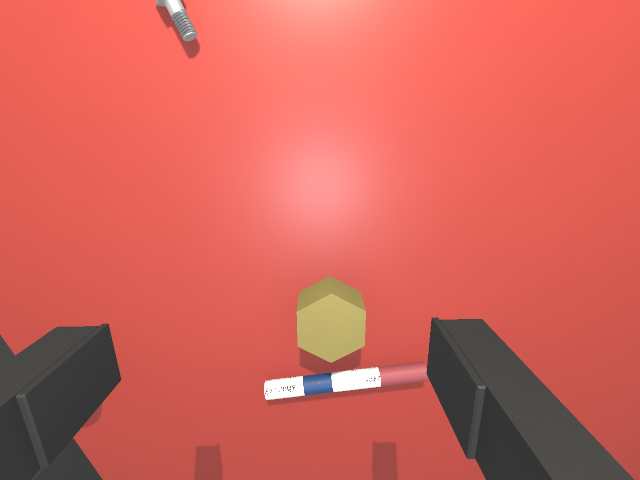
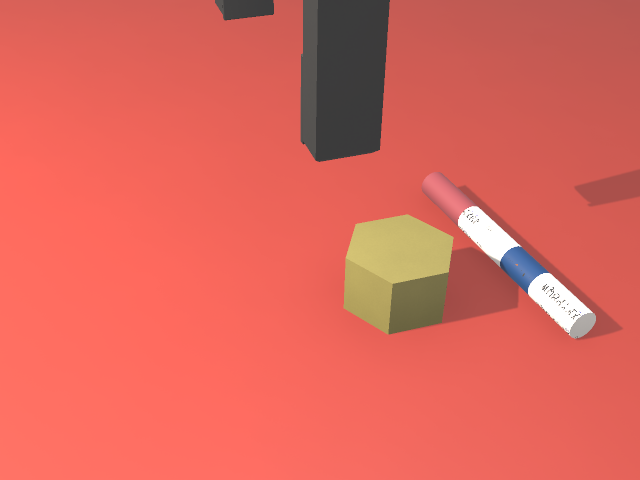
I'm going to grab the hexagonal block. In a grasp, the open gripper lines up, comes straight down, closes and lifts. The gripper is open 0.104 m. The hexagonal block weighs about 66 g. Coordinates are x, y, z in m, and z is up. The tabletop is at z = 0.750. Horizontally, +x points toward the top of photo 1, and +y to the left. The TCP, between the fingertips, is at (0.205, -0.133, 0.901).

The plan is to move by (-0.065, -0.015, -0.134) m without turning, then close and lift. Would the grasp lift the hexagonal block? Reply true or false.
true

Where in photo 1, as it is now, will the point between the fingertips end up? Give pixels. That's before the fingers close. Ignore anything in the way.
(317, 316)

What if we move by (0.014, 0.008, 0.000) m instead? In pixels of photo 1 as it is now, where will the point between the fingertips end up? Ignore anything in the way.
(244, 311)

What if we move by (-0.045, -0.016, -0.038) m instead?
(319, 382)

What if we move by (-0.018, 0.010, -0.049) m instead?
(267, 320)

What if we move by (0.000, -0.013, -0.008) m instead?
(311, 334)

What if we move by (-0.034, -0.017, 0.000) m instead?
(322, 430)

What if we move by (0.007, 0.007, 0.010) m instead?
(242, 347)

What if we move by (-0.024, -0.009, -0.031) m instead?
(304, 352)

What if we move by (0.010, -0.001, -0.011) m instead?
(277, 304)
